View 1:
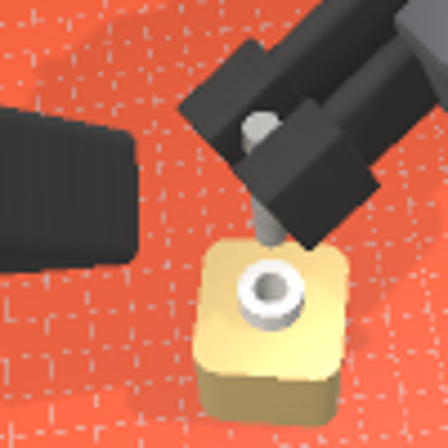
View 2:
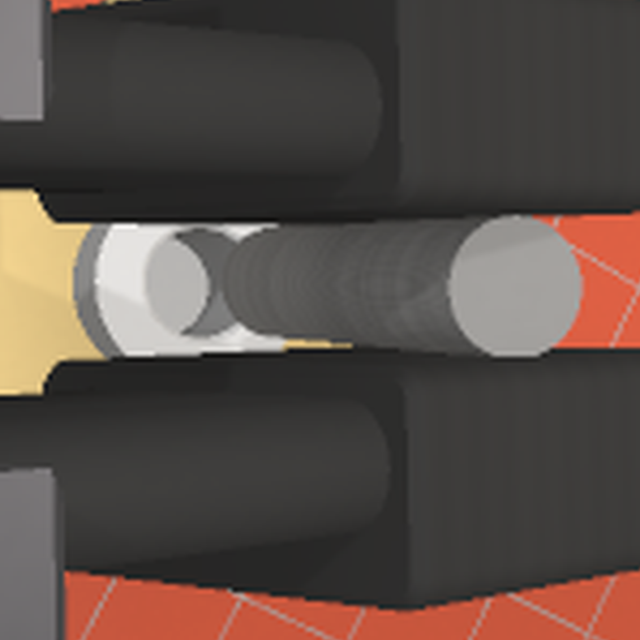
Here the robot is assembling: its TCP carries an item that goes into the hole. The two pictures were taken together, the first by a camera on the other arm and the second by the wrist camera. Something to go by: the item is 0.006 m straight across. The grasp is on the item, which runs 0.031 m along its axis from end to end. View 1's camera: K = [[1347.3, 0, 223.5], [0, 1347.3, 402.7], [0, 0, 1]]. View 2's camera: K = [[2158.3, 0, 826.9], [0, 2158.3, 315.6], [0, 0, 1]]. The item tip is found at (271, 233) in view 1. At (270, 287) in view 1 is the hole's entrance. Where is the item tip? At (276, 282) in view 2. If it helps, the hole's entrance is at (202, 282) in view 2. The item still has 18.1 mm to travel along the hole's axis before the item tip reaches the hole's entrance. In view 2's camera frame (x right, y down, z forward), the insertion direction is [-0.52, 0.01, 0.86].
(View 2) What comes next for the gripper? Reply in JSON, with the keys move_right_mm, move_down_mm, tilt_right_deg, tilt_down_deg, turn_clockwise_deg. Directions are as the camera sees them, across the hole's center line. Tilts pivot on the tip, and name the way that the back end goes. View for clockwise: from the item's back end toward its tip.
{"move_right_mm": 0.9, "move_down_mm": -0.5, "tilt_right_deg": -1, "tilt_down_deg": -2, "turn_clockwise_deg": 0}
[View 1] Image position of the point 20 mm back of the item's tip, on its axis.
(265, 168)
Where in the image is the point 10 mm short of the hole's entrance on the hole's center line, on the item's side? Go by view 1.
(269, 260)
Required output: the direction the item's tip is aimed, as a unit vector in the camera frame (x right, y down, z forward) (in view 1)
[0.08, 0.43, 0.90]
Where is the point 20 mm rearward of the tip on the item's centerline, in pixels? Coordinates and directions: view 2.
(414, 285)
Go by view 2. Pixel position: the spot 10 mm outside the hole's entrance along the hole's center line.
(249, 277)
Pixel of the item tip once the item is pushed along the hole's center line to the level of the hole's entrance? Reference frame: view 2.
(188, 289)
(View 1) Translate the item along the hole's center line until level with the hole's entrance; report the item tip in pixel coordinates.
(273, 283)
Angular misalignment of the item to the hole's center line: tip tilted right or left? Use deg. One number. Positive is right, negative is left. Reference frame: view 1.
2
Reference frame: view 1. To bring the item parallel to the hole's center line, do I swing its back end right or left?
right
